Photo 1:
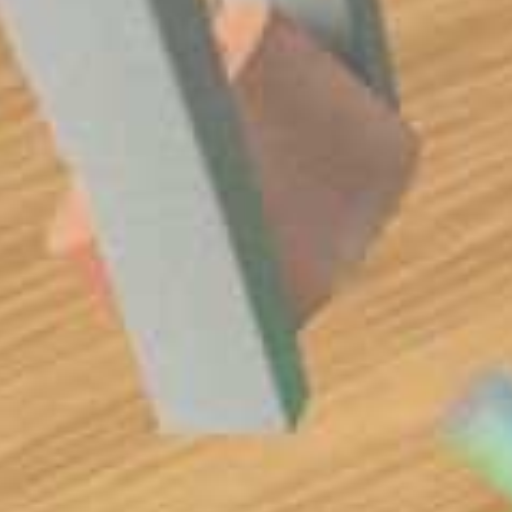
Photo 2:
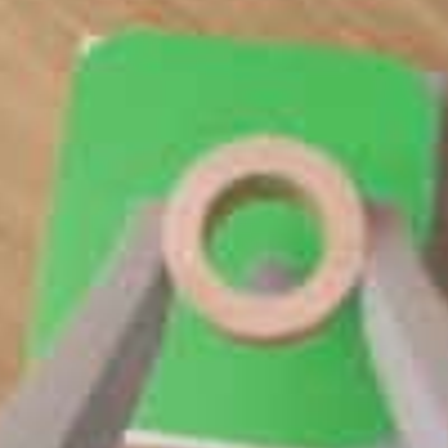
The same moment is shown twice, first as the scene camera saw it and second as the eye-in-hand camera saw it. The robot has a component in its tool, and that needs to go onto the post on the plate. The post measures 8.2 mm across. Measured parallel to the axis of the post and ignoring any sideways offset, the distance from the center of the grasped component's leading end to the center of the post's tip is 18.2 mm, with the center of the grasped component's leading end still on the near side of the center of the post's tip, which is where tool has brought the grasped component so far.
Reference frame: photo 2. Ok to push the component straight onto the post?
Yes. It's lined up and straight, so guide it straight on.
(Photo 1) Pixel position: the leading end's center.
(310,258)
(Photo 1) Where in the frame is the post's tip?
(471,399)
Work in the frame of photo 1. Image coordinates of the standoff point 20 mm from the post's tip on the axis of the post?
(294,244)
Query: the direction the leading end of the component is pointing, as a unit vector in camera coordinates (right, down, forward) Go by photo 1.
[0.73, 0.63, 0.25]
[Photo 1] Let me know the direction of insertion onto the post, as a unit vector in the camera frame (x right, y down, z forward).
[0.73, 0.63, 0.25]
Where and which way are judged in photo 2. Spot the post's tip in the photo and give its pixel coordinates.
(270,279)
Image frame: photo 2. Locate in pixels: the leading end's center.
(267,258)
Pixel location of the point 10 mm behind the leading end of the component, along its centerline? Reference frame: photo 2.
(265,244)
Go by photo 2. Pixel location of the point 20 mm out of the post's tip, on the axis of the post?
(266,255)
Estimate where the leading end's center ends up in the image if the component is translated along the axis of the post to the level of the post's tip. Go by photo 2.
(270,279)
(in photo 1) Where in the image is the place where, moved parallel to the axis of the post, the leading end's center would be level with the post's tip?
(471,399)
